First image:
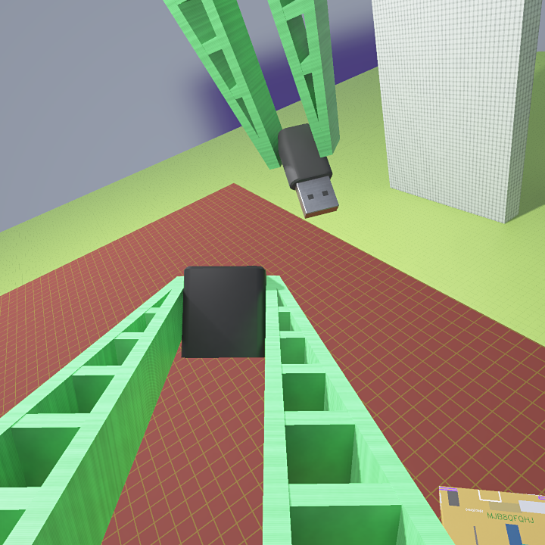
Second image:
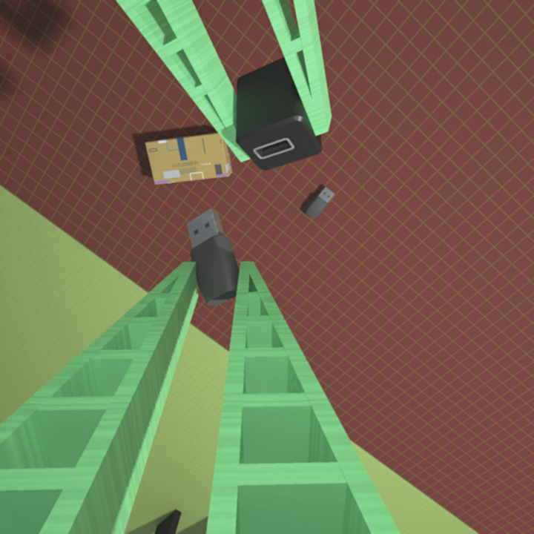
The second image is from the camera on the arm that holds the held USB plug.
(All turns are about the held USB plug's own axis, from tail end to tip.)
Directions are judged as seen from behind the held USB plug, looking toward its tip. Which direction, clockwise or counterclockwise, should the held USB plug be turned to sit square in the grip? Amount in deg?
Clockwise, 32°

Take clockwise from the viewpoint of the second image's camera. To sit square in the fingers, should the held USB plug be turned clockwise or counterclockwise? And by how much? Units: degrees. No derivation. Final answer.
Clockwise, 32°
